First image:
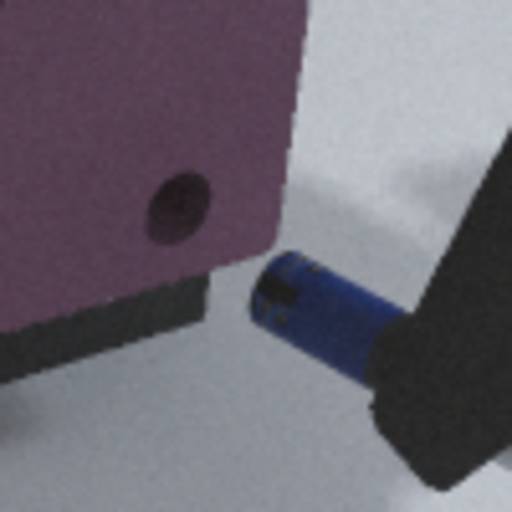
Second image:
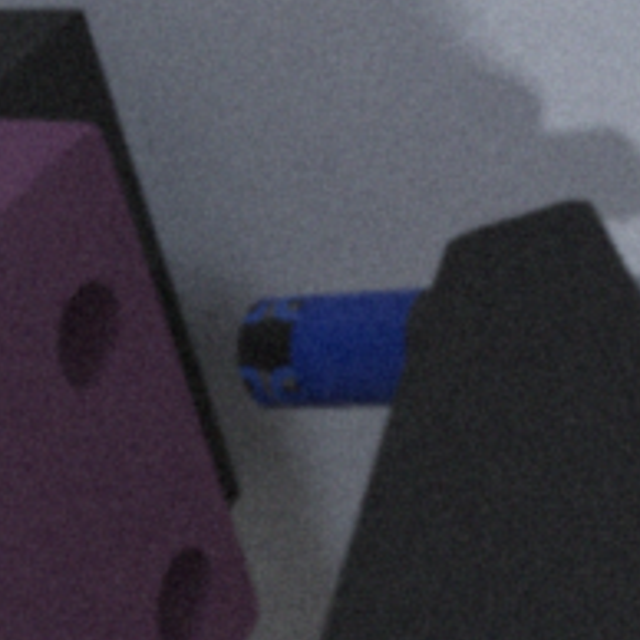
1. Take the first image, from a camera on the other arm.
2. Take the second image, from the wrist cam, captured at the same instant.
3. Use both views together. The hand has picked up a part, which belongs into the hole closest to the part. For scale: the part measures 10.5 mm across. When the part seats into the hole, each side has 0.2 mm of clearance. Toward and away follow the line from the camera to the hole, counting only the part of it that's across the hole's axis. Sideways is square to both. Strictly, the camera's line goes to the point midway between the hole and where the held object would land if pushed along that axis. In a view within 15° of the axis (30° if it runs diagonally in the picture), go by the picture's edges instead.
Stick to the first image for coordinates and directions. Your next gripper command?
Swing the part's tail end 6 degrees down in the image and 7 degrees towards the camera, pivoting on its tip. Move the part 0.8 mm up in the image. Then slide it straight in.

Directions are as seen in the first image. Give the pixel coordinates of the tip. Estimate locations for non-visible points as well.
[275, 287]

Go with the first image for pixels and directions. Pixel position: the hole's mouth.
[178, 209]

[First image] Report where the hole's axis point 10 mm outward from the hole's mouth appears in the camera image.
[225, 244]

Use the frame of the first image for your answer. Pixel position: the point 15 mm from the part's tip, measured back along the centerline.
[370, 340]

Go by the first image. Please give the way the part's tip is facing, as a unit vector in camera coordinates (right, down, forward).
[-0.70, -0.36, 0.62]

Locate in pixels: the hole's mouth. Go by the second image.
[91, 335]

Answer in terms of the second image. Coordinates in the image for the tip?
[268, 353]

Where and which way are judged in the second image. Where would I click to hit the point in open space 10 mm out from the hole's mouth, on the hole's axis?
[174, 345]

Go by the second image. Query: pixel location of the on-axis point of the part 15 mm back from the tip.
[403, 347]

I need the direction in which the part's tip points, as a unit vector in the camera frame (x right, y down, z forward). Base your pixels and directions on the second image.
[-0.81, 0.10, 0.58]

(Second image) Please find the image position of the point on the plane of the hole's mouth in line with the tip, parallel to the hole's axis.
[96, 332]

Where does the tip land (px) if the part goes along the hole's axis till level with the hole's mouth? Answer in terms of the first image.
[176, 215]
